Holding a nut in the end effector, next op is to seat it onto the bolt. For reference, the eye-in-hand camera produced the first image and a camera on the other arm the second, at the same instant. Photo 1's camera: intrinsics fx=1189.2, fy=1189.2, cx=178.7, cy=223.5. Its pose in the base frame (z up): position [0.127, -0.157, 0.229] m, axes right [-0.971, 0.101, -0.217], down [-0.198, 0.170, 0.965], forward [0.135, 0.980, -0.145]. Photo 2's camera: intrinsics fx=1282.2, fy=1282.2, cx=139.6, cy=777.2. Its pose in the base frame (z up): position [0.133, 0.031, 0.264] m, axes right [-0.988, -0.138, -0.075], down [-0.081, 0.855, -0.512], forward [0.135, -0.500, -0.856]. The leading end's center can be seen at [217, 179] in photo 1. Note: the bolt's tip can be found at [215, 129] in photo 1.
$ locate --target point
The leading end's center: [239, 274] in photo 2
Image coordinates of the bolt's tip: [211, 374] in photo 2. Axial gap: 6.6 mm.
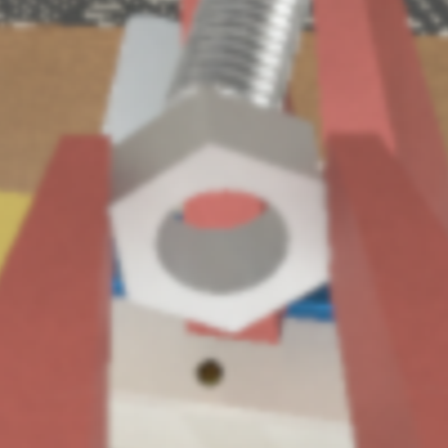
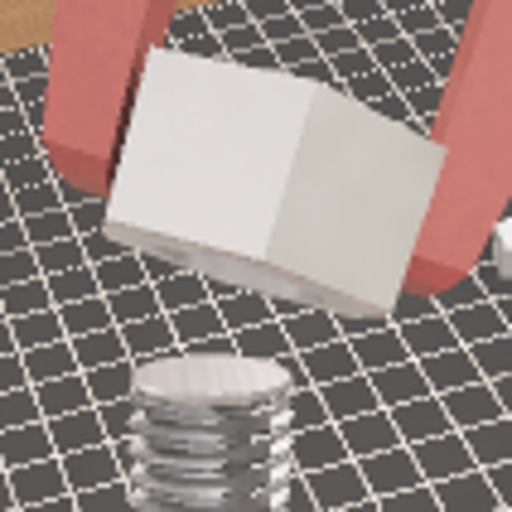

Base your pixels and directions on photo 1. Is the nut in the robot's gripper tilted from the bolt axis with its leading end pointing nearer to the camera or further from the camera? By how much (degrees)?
further, 18°
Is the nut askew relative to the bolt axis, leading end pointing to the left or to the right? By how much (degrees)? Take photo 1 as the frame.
left, 12°
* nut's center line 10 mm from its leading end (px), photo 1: [222, 242]
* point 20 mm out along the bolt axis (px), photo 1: [167, 286]
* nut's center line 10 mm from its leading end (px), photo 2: [286, 117]
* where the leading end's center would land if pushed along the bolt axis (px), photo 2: [235, 374]
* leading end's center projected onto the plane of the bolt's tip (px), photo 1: [231, 130]
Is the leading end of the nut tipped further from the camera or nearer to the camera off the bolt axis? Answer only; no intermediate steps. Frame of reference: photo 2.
nearer
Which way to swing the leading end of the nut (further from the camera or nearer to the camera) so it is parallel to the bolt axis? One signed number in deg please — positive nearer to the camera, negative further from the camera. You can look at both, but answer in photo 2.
-15
